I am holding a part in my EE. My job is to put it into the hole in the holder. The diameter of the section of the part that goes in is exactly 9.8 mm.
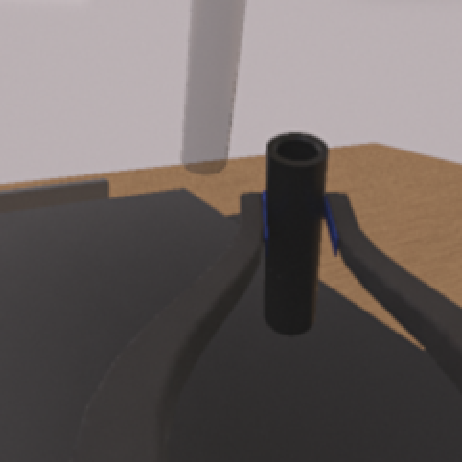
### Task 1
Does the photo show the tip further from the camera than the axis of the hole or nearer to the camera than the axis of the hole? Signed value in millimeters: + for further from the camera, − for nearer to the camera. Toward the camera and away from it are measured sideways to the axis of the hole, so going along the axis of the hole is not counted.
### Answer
-18.8
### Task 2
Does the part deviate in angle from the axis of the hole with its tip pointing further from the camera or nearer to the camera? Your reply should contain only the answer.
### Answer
further
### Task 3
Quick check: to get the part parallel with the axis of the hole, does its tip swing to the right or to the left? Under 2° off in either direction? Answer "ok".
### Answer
right
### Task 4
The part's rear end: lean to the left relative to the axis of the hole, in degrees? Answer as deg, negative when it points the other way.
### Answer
-7
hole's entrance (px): (297, 148)
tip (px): (204, 162)
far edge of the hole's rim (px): (295, 137)
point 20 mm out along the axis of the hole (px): (300, 76)
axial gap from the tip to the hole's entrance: 8.2 mm
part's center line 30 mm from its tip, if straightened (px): (197, 26)
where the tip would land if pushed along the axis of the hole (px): (205, 193)
